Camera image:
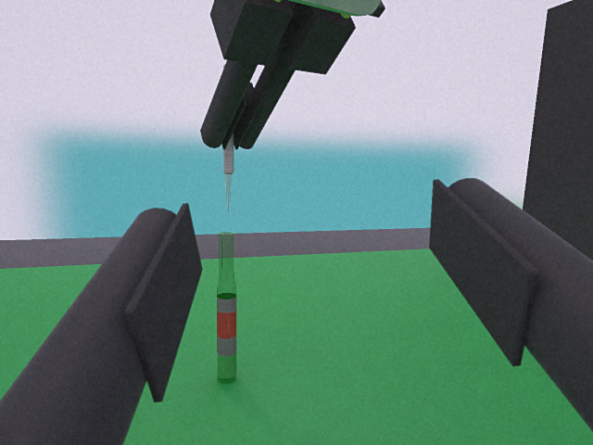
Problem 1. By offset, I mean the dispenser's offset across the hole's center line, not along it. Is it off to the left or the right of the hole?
right
